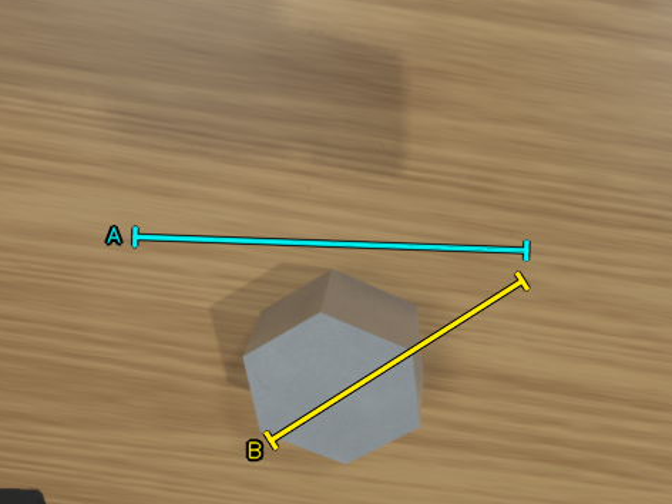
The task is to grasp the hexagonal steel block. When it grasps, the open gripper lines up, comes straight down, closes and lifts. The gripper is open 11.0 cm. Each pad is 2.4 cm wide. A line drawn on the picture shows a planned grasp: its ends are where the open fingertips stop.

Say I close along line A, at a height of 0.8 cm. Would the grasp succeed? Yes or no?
No
